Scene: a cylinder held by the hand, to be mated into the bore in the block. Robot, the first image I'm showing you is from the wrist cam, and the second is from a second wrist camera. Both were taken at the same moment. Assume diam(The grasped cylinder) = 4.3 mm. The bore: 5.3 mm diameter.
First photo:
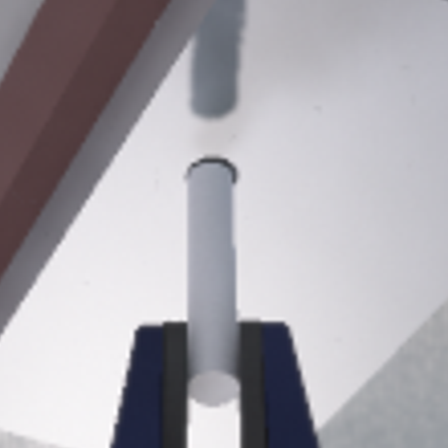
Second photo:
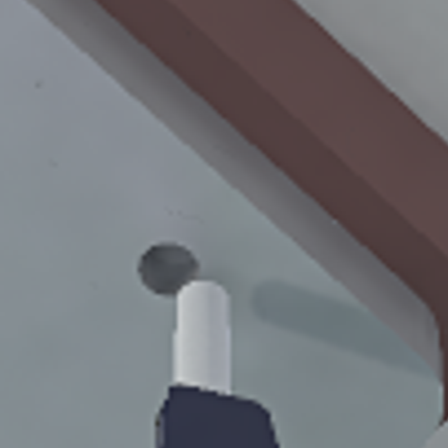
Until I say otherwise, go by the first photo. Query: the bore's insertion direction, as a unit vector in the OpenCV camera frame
[-0.02, -0.78, 0.63]
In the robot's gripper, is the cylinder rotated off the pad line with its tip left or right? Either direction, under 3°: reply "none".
none
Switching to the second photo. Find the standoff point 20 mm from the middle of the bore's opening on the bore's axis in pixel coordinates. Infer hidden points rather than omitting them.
[142, 406]
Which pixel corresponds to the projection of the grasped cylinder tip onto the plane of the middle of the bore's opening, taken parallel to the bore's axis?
[206, 277]
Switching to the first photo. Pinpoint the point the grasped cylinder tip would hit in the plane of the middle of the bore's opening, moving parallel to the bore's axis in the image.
[208, 151]
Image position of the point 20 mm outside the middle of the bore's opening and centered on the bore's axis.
[220, 329]
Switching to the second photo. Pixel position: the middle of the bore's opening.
[168, 270]
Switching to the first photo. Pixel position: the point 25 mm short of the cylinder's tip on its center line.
[213, 368]
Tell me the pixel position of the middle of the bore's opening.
[212, 176]
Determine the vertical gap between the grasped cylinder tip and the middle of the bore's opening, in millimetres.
4 mm
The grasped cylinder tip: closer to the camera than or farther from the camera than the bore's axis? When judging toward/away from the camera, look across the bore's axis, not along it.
Closer
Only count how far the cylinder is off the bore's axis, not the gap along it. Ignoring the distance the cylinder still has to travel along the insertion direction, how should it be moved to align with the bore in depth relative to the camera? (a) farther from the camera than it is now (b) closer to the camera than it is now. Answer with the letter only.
a
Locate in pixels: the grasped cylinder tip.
[210, 180]
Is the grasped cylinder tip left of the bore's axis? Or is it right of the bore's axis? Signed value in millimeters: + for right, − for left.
0
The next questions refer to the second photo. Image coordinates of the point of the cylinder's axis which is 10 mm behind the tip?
[203, 369]
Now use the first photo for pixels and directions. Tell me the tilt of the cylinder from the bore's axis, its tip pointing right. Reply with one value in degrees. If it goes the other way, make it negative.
+2
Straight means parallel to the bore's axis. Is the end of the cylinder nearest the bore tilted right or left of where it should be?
right
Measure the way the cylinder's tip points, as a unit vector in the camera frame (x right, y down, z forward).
[0.01, -0.72, 0.69]
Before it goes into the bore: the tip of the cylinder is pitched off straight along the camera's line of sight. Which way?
Away from the lens
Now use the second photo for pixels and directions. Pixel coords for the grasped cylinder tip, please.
[202, 302]
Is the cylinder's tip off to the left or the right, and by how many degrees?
The left, 5°
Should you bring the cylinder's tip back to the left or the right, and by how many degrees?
The right, 5°
